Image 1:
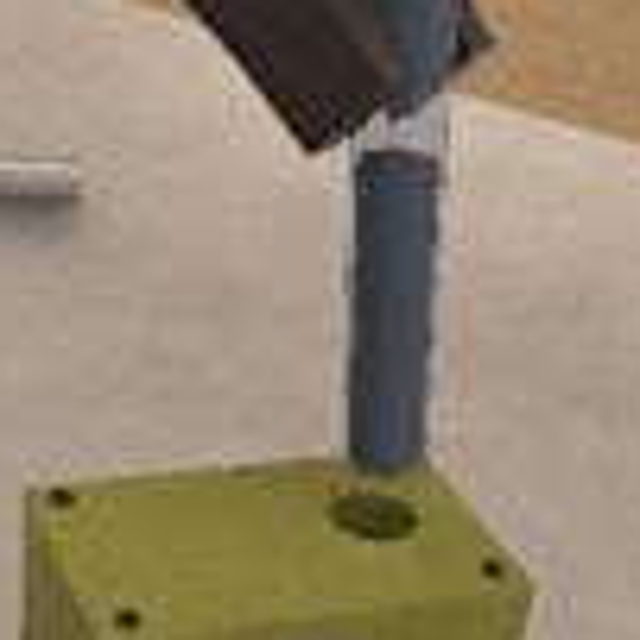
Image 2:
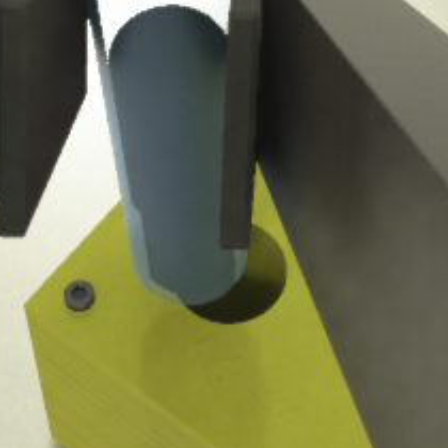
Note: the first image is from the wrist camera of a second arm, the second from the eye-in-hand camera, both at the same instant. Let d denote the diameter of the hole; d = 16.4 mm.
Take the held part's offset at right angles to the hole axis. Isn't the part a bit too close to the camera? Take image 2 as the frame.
Yes
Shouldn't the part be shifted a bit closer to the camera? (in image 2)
No
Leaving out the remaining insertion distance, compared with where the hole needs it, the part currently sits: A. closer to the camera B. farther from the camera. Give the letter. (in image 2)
A
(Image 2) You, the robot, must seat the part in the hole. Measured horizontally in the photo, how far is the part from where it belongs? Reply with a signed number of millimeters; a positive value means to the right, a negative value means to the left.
-5.3 mm
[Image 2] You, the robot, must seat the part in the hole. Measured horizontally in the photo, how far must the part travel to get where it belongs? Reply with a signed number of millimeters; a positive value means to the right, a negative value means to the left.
+5.3 mm
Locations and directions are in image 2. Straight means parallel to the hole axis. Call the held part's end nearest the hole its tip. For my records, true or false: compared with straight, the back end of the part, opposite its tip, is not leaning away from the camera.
True
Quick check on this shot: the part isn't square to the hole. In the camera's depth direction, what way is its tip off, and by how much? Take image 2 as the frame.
Away from the camera, 6°
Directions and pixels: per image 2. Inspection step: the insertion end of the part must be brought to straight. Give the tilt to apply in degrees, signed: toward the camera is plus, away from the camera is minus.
6°
